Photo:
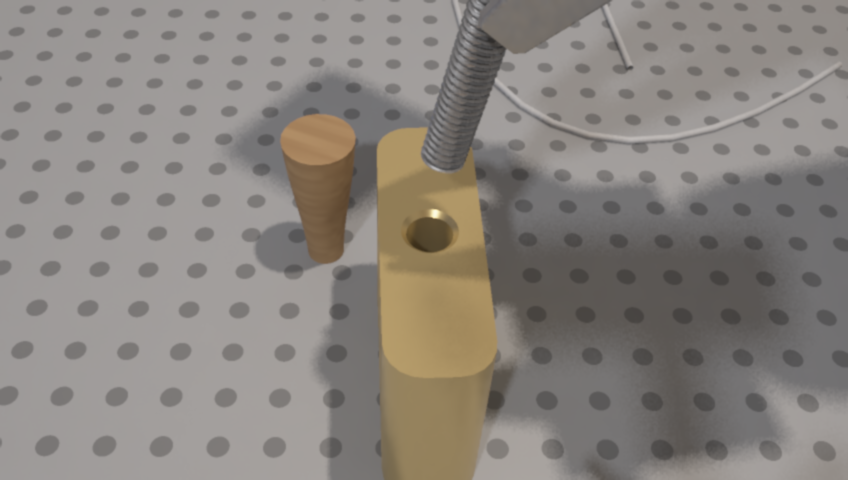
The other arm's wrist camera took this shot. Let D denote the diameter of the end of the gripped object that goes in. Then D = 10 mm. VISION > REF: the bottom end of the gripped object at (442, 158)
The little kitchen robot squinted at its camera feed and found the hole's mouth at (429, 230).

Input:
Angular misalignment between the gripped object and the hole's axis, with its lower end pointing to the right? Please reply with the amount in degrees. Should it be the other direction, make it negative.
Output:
-11
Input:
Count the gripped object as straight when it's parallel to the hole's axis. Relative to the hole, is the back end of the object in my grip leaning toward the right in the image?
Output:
Yes
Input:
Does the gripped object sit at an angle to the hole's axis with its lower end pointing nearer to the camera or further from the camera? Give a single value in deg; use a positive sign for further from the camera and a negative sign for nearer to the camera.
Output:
-3
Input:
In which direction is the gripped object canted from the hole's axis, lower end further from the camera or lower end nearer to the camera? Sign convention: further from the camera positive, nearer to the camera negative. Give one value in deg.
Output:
-3
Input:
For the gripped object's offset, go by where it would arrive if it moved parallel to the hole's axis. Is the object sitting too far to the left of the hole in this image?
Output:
No
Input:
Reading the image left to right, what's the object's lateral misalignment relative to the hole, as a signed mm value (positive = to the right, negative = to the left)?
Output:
+1.6 mm
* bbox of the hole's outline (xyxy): [406, 213, 453, 248]
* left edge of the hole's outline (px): (406, 229)
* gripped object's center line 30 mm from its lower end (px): (481, 42)
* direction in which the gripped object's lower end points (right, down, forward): [-0.23, 0.66, 0.71]
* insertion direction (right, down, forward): [-0.04, 0.65, 0.76]
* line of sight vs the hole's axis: 41°
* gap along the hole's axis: 0.0231 m
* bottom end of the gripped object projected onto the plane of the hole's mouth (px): (436, 230)
